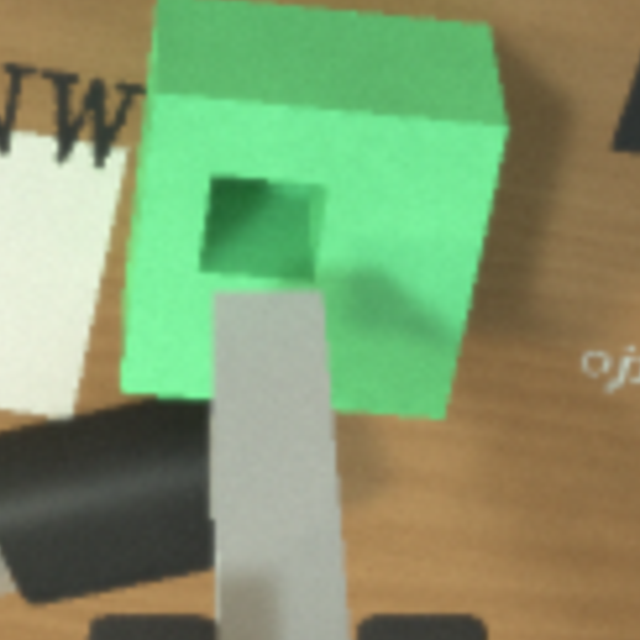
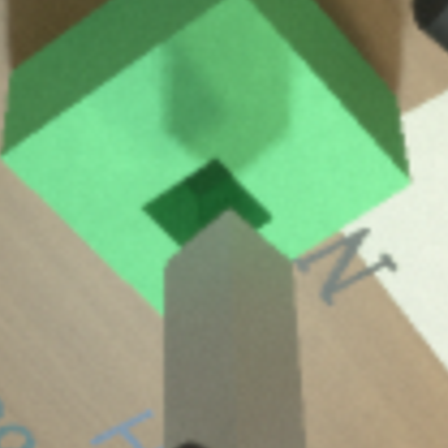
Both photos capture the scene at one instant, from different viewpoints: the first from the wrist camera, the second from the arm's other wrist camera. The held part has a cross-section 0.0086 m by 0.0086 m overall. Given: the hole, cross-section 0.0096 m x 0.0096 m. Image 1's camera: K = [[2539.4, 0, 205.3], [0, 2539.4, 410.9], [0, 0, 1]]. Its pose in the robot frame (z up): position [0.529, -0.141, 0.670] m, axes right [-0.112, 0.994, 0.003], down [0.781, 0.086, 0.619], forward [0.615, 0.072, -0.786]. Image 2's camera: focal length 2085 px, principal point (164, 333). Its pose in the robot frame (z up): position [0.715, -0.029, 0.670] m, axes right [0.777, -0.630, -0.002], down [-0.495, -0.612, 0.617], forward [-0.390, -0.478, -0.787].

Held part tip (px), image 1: (266, 335)
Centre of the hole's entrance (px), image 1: (262, 229)
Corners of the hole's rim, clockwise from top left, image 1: (210, 174), (329, 185), (313, 282), (197, 271)
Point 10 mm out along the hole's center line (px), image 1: (265, 301)
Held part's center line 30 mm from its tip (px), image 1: (278, 593)
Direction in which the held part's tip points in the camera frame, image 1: [-0.01, -0.62, 0.79]
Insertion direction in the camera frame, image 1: [0.00, -0.62, 0.79]
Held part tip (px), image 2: (228, 261)
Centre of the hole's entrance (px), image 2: (207, 213)
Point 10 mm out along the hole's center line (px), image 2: (209, 272)
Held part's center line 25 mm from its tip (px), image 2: (233, 432)
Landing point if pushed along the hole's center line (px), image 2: (226, 197)
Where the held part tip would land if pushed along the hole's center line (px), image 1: (263, 256)

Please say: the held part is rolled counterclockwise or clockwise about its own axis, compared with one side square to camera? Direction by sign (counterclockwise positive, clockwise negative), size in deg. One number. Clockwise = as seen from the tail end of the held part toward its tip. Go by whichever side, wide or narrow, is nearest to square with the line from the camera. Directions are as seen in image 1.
-3

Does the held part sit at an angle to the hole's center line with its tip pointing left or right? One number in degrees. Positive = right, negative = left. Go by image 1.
0

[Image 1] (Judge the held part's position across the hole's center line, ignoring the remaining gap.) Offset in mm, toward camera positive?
-2.7 mm

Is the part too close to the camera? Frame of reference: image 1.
No.
